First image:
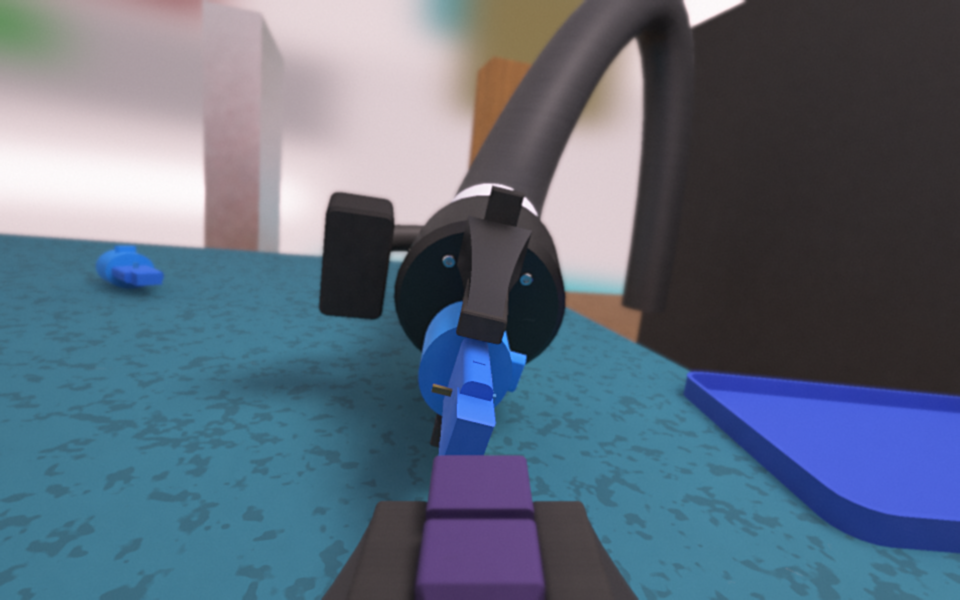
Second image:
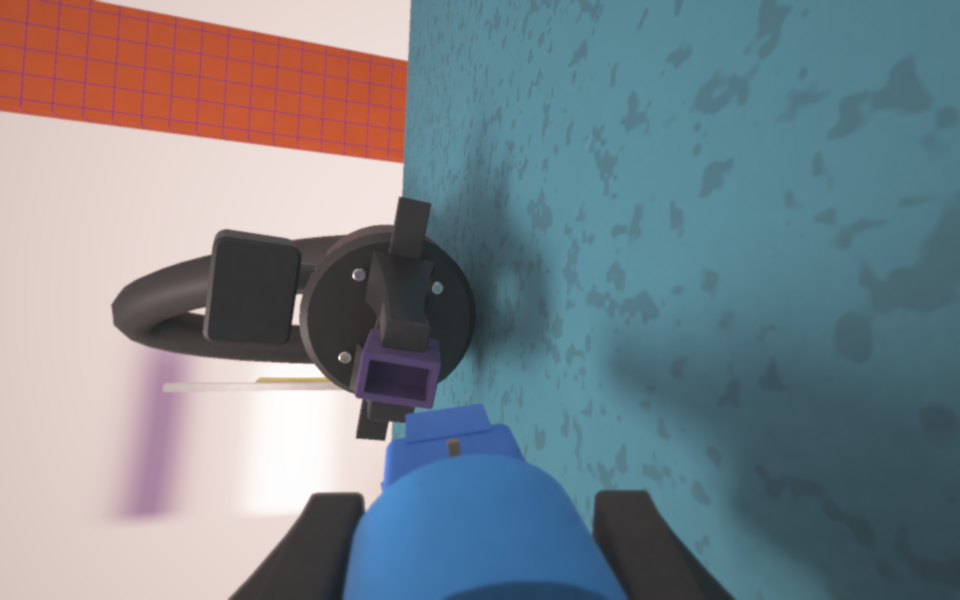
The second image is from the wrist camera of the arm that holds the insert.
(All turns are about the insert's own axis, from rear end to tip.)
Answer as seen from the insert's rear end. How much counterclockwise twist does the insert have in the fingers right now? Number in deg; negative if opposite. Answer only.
+5
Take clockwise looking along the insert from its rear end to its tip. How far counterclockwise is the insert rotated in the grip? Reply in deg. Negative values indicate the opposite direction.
+5
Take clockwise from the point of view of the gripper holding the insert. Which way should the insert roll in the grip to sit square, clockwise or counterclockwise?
clockwise
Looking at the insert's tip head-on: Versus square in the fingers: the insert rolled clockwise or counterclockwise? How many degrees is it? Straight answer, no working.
clockwise, 5°
